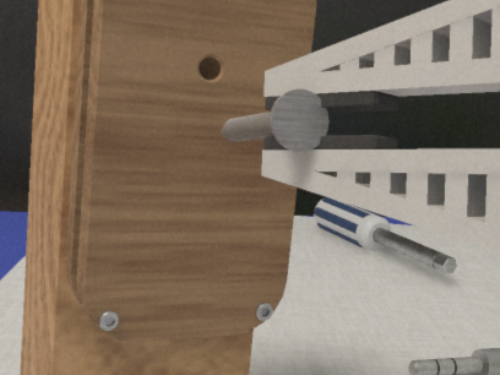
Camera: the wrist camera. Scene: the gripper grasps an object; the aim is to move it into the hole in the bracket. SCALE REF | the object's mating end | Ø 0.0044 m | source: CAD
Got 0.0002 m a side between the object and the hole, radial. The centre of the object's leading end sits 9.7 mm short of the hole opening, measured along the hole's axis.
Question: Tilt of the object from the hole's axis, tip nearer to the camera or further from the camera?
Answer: further
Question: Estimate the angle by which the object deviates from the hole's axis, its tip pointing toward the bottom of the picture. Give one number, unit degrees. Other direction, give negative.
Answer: 9
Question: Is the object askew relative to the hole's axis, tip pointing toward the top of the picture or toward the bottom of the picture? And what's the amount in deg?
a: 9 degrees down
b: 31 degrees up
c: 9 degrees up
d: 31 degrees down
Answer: a
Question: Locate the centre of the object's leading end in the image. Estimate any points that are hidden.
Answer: (222, 131)
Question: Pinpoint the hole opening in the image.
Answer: (210, 68)
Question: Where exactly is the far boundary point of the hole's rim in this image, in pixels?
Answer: (221, 71)
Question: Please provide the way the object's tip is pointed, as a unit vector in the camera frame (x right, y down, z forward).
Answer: [-0.43, -0.02, 0.90]
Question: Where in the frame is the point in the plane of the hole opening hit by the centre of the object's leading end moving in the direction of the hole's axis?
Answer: (204, 126)
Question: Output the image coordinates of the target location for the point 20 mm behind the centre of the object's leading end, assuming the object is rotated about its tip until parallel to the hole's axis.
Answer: (265, 145)
